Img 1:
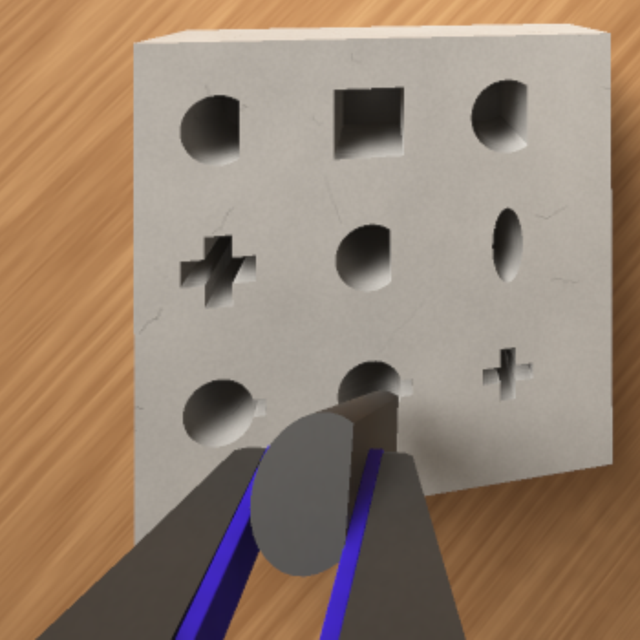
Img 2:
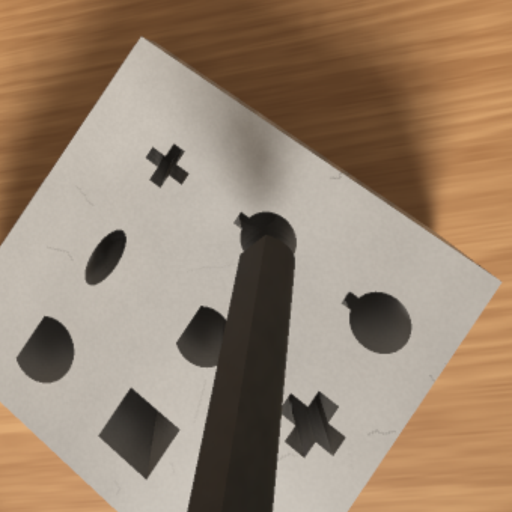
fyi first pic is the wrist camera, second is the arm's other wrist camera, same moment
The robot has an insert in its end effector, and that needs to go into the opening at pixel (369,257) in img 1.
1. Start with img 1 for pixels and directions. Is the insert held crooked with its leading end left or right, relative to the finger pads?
Left
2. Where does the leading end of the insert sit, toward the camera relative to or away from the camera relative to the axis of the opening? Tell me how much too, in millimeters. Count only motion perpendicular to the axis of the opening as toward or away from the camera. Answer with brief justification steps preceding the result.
Img 1: leading end at (378, 430), opening at (369, 257)
Img 2: leading end at (266, 254), opening at (203, 336)
Let g be the gap along the axis, d the offset away from img 1's camera, and s the offset to the right in img 1
s ≈ 2.4 mm
In img 1 it looks 27.5 mm out along the axis: 0.44 g + 0.9 d - 0.02 s = 27.5
In img 2 it looks -15.3 mm out along the axis: 0.48 g - 0.73 d - 0.48 s = -15.3
Solving: g = 9.8 mm, d = 25.8 mm
=> Away, 25.8 mm
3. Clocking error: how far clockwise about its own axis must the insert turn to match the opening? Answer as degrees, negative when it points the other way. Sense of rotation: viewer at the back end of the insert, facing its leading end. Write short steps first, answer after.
Across its leading end, its midline runs from (376, 472) to (380, 390)
Matched to the opening, that would run from (377, 472) to (379, 390)
So it's rolled about 2° clockwise
=> -2
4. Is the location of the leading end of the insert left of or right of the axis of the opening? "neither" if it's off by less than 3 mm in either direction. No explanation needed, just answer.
neither
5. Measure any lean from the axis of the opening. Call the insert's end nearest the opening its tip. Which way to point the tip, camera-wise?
Toward the camera.
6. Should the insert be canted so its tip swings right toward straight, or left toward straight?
Left
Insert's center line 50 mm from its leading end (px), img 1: (326, 477)
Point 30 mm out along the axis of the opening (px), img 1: (364, 361)
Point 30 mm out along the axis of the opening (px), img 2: (200, 446)
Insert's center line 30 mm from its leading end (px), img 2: (239, 427)
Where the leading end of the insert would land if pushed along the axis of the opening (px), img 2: (260, 236)
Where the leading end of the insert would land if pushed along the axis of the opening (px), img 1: (379, 390)
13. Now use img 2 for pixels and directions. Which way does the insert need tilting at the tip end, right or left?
Left
